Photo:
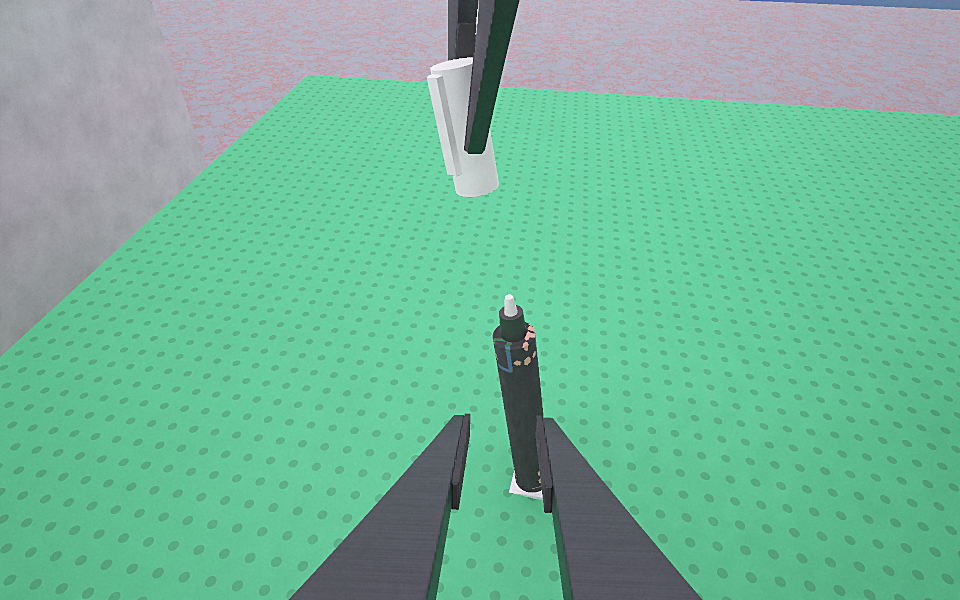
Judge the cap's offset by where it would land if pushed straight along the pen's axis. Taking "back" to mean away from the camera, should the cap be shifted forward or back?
forward
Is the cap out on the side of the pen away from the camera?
Yes
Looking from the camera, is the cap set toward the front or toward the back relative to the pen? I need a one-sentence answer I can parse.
It is set toward the back.
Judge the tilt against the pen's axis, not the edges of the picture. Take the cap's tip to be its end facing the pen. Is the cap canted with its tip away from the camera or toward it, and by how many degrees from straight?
Tip toward the camera, 6°
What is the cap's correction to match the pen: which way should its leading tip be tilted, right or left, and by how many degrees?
Left, 2 degrees
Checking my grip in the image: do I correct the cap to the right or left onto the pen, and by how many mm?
Right, 6 mm
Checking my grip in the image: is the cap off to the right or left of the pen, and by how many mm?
Left, 6 mm
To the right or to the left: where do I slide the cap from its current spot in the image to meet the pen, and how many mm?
To the right, 6 mm
